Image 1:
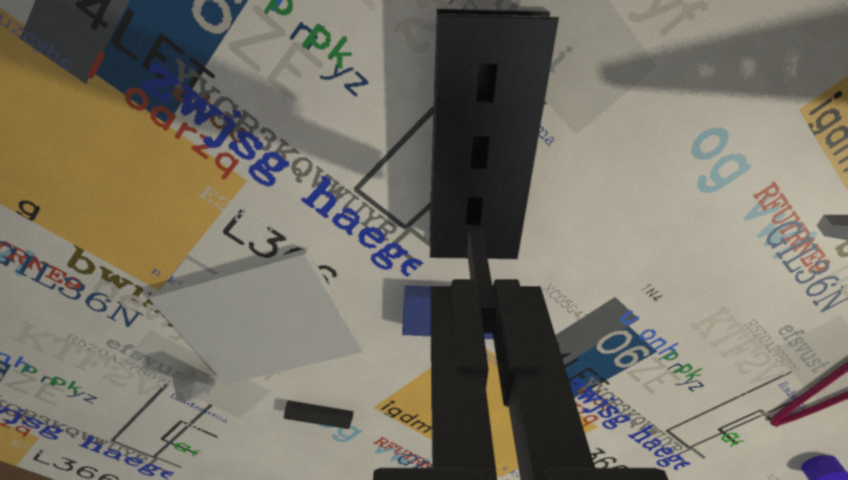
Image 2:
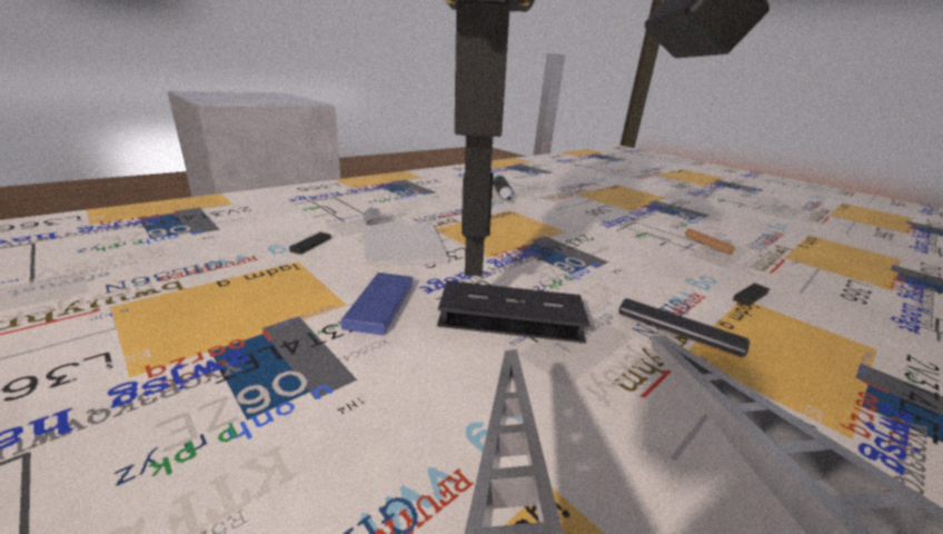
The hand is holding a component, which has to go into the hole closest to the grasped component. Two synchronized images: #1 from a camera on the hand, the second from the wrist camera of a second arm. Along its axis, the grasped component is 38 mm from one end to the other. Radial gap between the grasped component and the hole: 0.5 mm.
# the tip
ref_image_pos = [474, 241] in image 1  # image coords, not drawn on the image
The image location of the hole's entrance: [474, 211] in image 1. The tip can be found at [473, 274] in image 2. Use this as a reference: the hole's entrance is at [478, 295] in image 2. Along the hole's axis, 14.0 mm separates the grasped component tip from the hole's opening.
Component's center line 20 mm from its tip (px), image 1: [480, 279]
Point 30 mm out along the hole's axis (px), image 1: [483, 259]
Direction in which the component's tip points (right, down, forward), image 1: [0.00, -0.59, 0.81]
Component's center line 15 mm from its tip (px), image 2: [474, 252]
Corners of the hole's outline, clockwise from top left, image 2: [468, 292], [488, 294], [487, 299], [467, 296]
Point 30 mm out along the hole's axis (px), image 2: [482, 251]
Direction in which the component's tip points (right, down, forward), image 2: [-0.03, 0.90, 0.43]
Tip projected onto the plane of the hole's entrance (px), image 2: [472, 294]
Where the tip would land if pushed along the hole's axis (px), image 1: [471, 220]
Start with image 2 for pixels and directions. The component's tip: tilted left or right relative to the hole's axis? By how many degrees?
2° right
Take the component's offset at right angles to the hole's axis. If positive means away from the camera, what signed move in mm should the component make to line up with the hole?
-1.0 mm
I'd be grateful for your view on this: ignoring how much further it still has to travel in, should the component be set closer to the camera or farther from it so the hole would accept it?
closer
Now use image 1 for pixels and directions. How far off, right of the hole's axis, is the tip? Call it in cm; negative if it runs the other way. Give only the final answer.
-0.17
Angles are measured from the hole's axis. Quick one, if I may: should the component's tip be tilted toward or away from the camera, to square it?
Away
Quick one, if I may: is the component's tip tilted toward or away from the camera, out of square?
Toward
